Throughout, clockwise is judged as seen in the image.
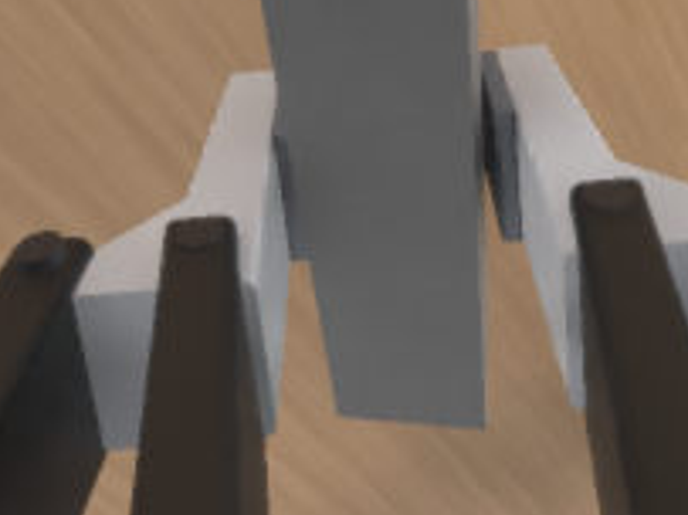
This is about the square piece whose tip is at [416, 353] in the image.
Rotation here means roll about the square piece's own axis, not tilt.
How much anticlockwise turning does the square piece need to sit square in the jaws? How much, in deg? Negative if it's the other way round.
10

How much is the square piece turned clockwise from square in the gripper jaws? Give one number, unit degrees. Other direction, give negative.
10
